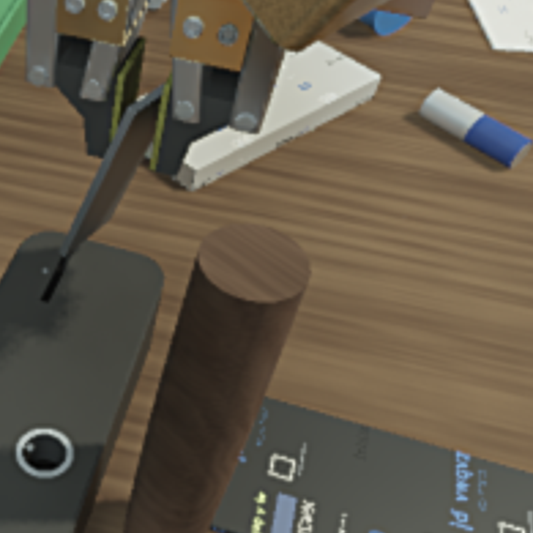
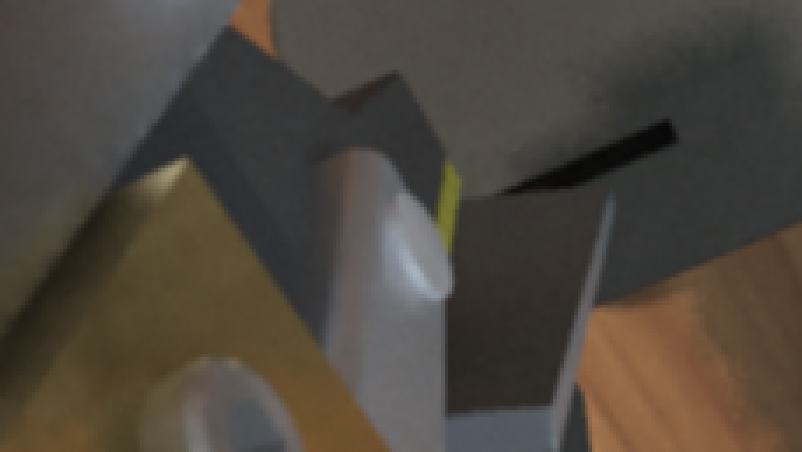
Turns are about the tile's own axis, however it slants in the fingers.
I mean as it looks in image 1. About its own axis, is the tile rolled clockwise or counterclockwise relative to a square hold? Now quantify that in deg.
18 degrees clockwise
